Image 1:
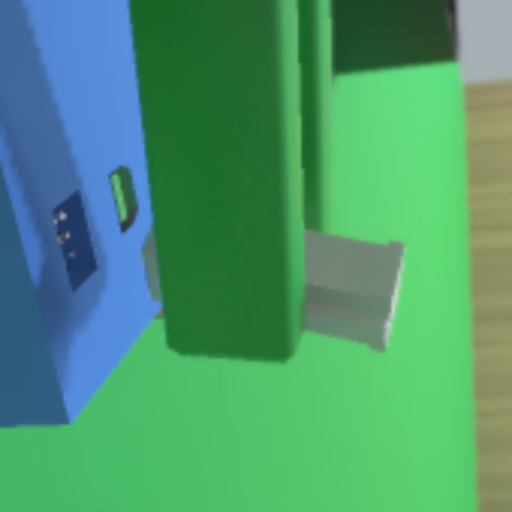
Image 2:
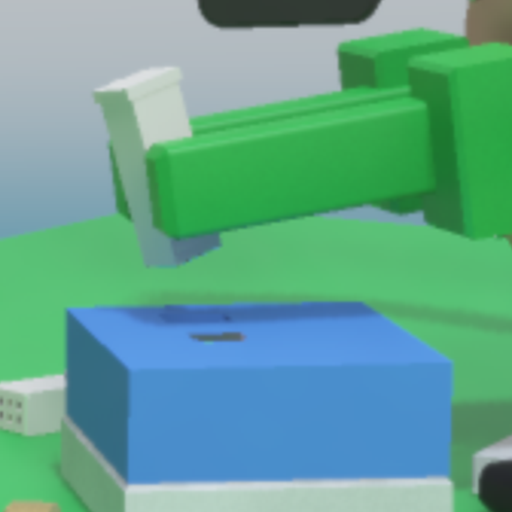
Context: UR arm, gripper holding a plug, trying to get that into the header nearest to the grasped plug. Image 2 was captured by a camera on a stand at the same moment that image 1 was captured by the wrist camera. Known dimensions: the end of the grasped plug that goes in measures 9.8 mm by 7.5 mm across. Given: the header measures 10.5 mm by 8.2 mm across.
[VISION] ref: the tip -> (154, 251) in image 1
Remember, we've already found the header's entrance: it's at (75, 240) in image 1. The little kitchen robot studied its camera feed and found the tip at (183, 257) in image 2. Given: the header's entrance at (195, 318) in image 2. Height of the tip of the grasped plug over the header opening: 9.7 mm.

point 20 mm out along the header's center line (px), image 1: (234, 228)
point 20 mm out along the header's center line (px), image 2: (198, 191)
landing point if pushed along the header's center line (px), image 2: (182, 318)
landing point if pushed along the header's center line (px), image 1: (79, 256)
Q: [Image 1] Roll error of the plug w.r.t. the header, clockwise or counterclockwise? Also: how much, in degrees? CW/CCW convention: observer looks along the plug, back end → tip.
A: counterclockwise, 31°
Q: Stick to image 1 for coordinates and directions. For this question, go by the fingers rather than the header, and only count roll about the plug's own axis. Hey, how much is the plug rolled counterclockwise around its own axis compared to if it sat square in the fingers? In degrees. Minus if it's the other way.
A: 25
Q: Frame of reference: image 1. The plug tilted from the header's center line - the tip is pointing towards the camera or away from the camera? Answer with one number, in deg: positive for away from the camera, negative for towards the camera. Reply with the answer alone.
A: -5
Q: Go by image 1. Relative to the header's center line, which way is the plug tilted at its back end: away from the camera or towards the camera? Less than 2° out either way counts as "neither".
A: away
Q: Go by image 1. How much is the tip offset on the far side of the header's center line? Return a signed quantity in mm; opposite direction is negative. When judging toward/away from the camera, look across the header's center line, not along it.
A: 0
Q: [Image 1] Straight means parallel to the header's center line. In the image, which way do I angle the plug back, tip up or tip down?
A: Tip down
